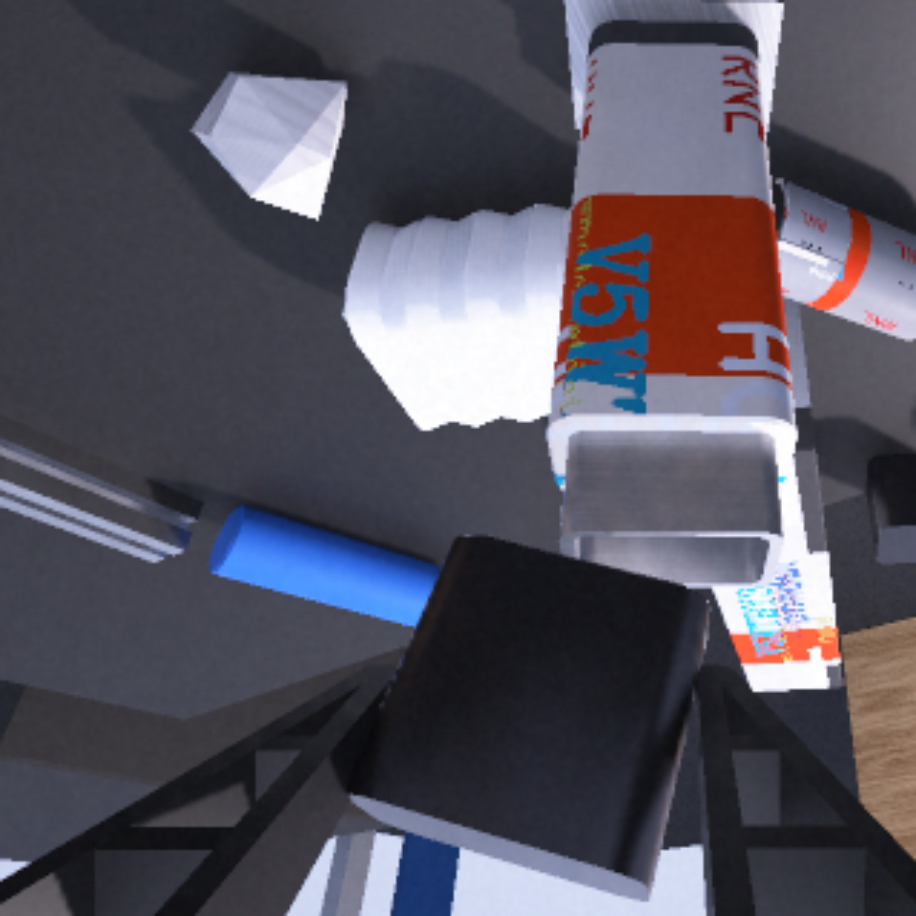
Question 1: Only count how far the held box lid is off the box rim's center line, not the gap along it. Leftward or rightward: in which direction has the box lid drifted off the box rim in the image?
Leftward
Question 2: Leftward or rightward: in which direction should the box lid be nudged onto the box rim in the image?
Rightward
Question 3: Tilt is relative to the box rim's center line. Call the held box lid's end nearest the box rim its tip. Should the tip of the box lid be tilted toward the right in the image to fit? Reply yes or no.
no
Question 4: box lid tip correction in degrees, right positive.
-14
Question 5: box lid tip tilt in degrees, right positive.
14
